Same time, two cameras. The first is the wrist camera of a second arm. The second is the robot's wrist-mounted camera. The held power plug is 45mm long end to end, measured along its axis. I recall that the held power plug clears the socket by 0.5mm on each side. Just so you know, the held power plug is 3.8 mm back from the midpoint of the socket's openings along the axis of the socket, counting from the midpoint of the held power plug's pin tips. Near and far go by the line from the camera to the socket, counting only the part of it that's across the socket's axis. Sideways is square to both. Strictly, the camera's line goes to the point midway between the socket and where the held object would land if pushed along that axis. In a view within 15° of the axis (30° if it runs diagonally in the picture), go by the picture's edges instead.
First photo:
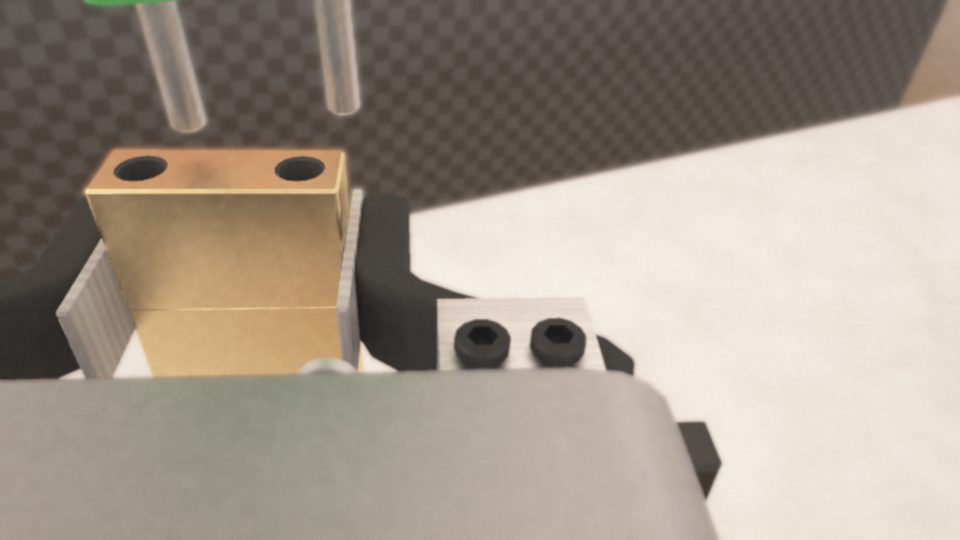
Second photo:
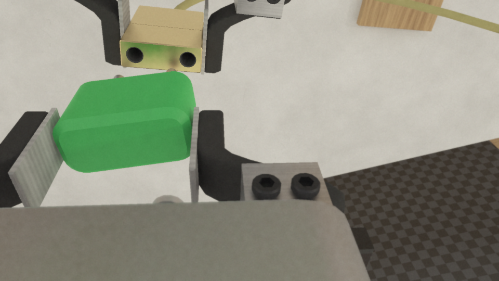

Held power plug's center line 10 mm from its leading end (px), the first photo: (254, 40)
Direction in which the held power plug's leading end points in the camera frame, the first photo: [-0.03, 0.76, 0.65]
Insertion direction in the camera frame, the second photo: [-0.09, -0.59, 0.81]
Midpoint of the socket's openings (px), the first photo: (221, 168)
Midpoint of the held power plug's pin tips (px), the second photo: (145, 76)
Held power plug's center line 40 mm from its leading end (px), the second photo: (127, 136)
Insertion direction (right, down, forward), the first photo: [-0.04, 0.78, 0.62]
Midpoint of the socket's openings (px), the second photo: (161, 57)
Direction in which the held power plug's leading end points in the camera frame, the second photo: [-0.11, -0.56, 0.82]
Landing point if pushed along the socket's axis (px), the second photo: (147, 71)
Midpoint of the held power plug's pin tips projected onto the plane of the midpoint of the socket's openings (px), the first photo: (273, 143)

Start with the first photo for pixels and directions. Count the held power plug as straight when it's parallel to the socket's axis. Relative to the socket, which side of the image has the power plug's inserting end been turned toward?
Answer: Right

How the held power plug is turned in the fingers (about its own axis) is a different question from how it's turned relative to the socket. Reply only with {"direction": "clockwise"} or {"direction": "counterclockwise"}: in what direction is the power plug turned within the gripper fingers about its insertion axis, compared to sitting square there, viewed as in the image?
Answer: {"direction": "counterclockwise"}

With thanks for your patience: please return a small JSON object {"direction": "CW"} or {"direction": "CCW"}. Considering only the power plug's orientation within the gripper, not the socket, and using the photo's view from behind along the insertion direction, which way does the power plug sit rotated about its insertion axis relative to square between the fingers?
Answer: {"direction": "CCW"}

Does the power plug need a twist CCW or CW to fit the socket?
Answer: It needs a 12.2° twist CW.

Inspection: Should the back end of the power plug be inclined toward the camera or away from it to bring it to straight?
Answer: The back end should be inclined 1.7° away from the camera.
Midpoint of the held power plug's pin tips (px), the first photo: (268, 117)

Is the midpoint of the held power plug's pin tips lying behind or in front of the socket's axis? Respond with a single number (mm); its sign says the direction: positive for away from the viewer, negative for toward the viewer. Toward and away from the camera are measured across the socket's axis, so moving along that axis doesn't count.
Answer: 4.6

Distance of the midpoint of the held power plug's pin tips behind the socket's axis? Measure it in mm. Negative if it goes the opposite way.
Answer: 4.6
